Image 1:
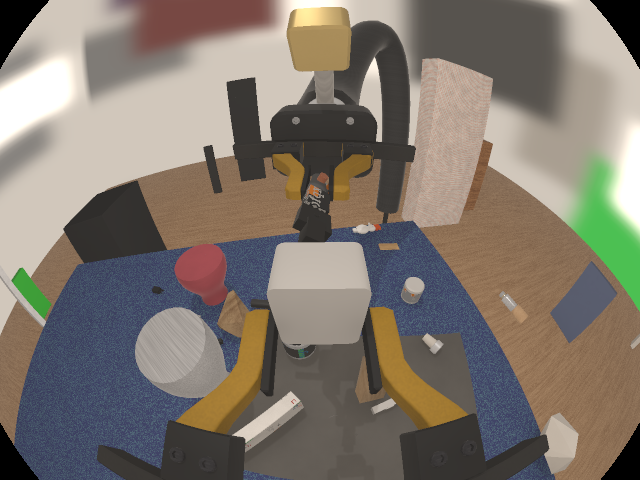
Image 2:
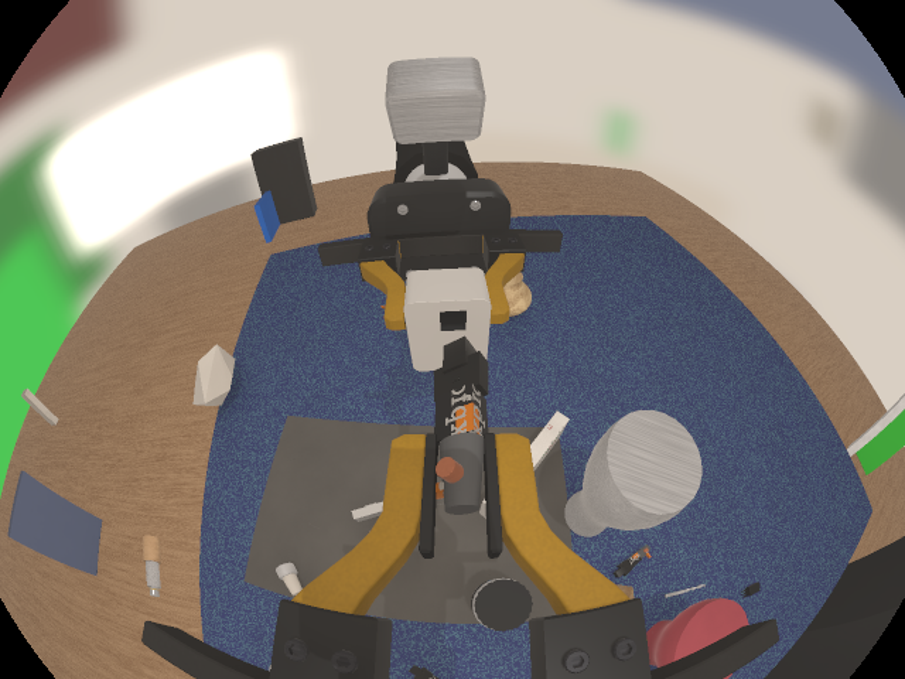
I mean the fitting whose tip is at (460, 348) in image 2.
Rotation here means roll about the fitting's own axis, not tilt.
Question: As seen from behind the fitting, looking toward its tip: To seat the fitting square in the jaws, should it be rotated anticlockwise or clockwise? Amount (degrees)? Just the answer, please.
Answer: 31° clockwise

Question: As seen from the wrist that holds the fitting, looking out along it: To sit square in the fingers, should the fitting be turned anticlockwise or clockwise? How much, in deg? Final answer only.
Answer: 31° clockwise
